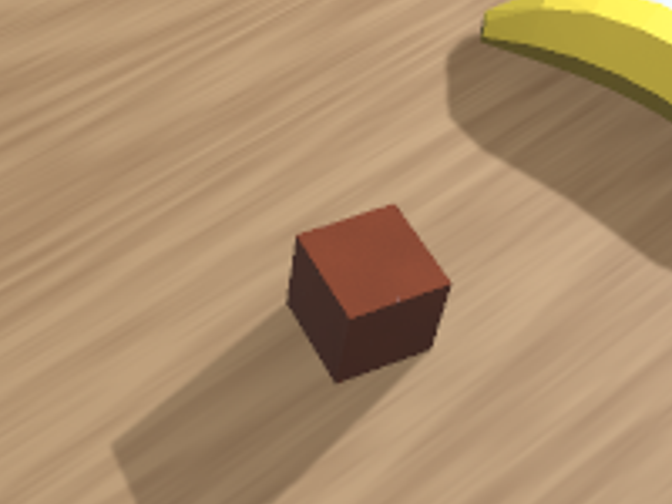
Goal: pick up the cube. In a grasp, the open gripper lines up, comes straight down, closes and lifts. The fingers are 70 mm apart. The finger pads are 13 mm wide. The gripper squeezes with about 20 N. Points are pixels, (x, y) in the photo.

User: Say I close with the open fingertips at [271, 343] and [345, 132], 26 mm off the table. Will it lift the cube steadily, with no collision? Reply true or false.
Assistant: false
